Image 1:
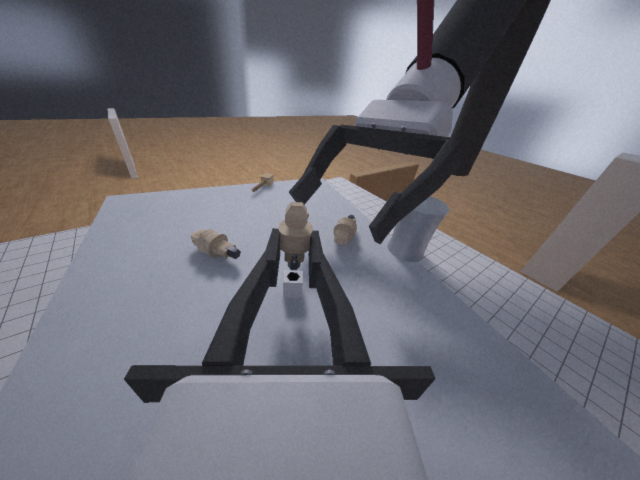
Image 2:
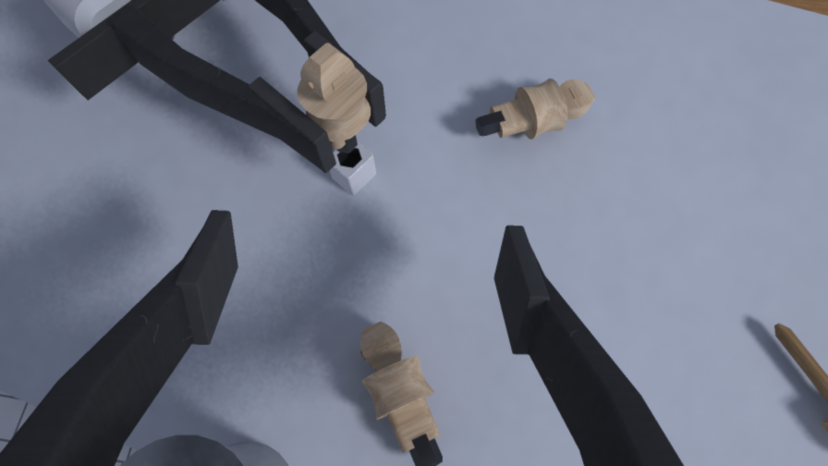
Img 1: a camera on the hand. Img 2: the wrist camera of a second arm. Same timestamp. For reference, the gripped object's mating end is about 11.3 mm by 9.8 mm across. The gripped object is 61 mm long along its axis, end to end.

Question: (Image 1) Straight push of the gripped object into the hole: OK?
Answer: Yes. It's lined up and straight, so slide it straight in.
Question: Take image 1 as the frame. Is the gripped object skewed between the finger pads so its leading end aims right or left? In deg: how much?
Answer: 0 degrees
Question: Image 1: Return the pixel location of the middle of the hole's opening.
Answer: [293, 276]
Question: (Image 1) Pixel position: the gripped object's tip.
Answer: [293, 267]
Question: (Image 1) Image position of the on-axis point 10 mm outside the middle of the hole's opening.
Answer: [293, 268]
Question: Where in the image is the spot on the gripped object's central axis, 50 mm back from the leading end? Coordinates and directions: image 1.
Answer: [296, 217]
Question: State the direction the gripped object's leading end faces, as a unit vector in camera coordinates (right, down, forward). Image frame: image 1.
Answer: [-0.09, 0.81, 0.58]
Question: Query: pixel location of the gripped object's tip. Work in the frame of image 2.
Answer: [346, 144]
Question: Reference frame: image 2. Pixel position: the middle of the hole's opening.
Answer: [349, 157]
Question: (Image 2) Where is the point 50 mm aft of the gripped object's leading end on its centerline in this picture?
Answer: [328, 74]
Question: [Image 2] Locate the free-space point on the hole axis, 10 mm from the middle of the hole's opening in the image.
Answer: [346, 146]
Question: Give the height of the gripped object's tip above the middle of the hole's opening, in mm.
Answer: 11.7 mm
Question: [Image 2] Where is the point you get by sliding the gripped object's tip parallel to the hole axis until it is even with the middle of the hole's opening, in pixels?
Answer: [349, 157]
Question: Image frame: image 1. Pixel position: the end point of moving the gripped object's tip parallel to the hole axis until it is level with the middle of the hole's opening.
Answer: [293, 276]
